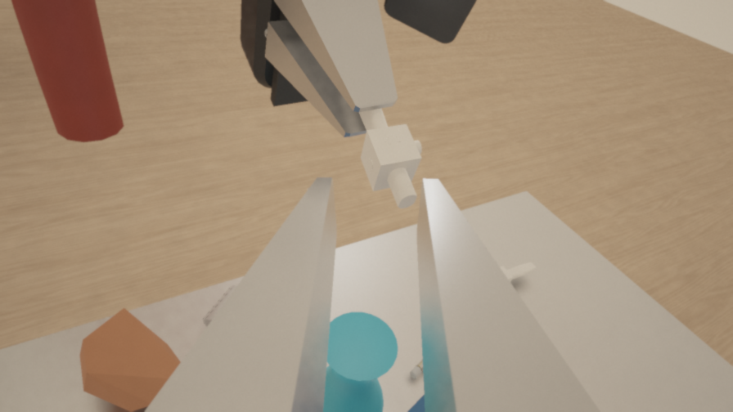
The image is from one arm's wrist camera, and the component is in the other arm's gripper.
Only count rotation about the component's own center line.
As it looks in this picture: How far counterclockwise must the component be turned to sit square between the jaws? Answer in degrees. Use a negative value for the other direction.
-6

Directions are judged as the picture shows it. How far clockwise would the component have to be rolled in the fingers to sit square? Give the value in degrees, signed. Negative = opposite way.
+6
